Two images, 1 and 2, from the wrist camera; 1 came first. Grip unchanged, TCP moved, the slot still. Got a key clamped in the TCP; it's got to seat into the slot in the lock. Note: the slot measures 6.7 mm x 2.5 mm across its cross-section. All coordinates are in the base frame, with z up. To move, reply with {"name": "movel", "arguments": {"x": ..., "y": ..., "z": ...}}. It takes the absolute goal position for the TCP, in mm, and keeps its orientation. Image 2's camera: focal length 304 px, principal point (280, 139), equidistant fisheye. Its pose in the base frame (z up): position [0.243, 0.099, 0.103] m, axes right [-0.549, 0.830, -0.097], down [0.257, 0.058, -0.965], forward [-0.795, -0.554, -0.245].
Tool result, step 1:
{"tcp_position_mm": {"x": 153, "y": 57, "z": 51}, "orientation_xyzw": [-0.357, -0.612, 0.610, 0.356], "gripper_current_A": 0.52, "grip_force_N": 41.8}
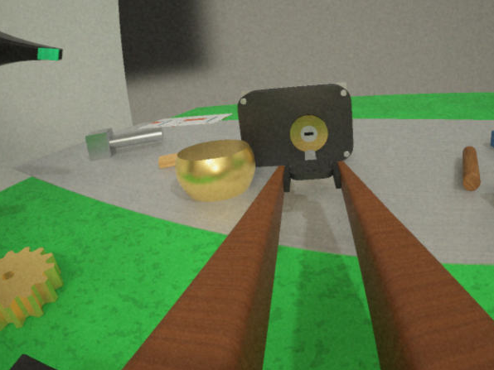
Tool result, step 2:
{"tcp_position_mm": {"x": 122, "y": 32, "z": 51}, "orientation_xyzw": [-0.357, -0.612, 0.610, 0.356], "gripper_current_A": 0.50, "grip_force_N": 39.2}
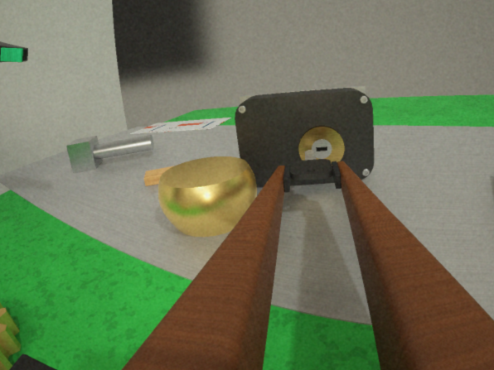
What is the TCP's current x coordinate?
122
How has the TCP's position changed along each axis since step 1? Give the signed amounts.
{"x": -31, "y": -25, "z": 0}
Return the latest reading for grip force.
39.2 N
